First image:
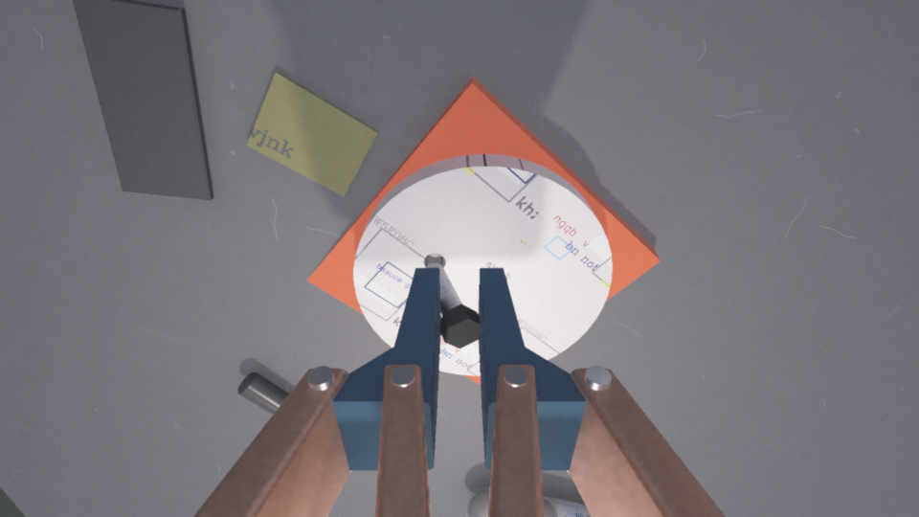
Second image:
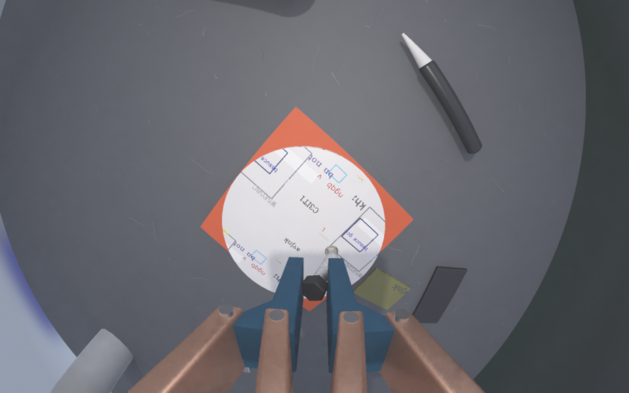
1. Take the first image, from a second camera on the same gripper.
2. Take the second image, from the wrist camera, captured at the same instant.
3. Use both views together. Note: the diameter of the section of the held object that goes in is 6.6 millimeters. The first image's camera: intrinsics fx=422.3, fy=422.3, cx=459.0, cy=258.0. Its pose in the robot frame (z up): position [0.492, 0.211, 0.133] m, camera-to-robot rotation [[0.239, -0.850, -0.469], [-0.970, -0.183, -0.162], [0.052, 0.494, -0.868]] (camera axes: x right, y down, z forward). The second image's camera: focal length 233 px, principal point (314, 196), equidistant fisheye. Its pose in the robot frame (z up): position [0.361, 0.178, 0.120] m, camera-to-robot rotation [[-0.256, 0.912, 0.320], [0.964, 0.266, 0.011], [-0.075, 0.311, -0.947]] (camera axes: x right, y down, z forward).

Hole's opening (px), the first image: (434, 262)
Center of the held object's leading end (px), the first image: (433, 271)
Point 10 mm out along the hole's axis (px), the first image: (433, 280)
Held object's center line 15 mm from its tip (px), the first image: (447, 300)
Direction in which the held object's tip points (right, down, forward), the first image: [-0.32, -0.51, 0.80]
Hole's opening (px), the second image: (331, 251)
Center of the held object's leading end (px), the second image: (332, 258)
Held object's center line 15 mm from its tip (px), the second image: (323, 273)
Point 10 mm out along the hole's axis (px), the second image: (332, 261)
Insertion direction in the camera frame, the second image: [0.02, -0.26, 0.97]
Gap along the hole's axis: 6.2 mm
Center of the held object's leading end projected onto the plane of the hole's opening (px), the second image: (331, 252)
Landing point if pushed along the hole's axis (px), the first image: (434, 261)
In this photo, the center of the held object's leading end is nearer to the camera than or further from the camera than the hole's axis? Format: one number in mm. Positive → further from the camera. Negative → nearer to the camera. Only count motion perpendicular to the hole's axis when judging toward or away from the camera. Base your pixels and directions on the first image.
-0.6
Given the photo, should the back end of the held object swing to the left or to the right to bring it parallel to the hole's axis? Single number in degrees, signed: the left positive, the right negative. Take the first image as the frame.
18.3
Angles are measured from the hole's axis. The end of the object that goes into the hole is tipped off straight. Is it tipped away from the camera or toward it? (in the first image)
away
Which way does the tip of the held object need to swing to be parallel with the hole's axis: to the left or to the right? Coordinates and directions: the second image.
Left
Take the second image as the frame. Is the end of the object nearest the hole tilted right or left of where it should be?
right
